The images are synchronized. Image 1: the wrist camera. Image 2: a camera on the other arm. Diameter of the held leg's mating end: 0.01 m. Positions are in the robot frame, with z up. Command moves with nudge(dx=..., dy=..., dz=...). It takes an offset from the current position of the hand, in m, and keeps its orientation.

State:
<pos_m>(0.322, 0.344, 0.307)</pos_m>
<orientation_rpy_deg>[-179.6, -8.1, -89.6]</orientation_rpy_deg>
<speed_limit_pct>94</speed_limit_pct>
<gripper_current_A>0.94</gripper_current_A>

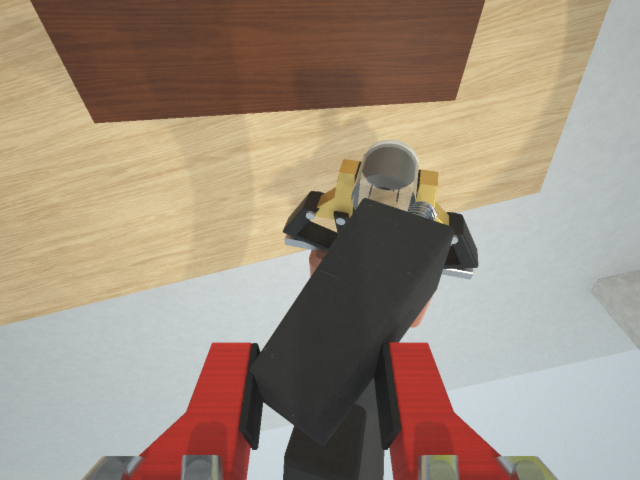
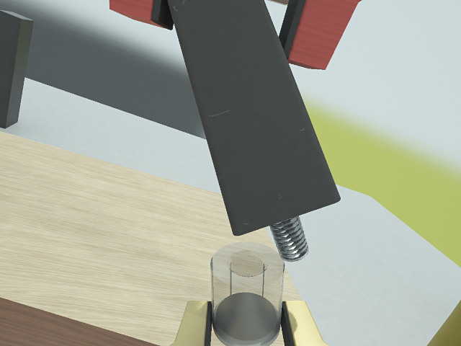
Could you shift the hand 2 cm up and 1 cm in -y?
nudge(dx=0.000, dy=-0.010, dz=0.020)
